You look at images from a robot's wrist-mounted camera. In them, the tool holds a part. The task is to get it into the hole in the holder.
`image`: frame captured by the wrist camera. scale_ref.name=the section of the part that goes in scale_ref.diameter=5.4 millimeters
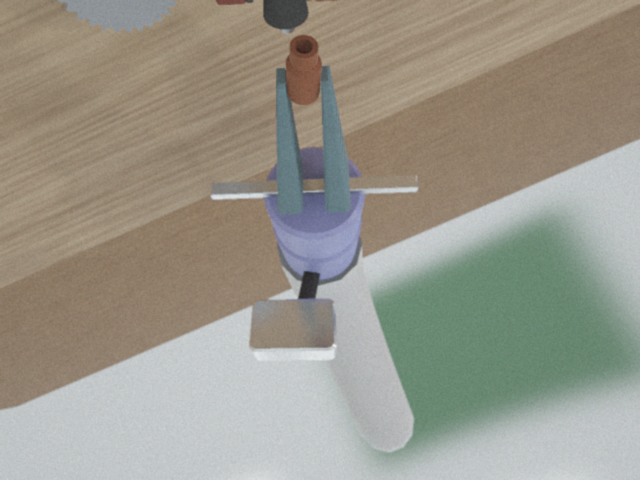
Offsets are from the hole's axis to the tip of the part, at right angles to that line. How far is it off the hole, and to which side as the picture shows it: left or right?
5 mm to the left
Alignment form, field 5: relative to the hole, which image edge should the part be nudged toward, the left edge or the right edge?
Right edge
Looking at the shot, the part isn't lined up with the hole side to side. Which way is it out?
Left
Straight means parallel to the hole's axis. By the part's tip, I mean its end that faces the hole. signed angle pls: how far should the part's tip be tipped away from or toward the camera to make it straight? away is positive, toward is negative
+5°
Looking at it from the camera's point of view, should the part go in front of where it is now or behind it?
front
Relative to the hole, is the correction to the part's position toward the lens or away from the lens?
Toward the lens
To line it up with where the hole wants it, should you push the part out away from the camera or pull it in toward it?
Pull in
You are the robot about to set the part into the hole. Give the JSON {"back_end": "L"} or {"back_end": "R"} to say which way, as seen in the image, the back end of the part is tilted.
{"back_end": "L"}
